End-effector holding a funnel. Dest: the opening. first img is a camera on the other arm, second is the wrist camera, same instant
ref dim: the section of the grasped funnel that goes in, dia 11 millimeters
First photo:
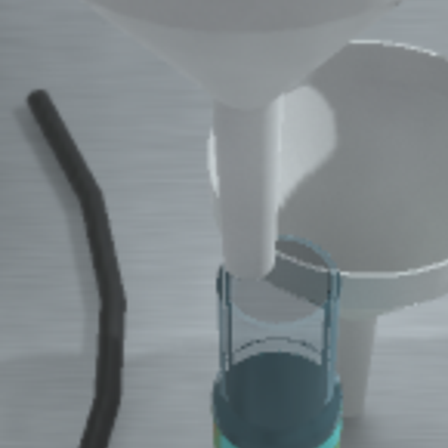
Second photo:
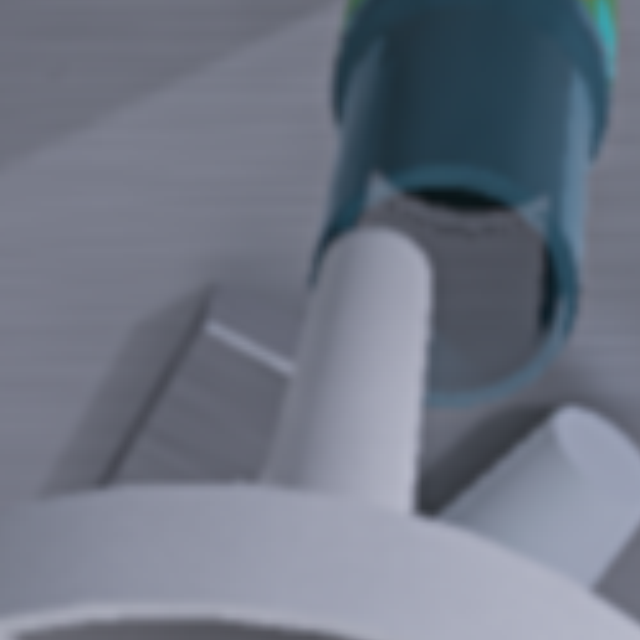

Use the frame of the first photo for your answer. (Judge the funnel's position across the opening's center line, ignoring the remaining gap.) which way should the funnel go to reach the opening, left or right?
right
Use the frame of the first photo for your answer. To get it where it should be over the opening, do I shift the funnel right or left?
right
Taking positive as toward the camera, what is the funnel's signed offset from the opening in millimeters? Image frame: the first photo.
-2.6 mm
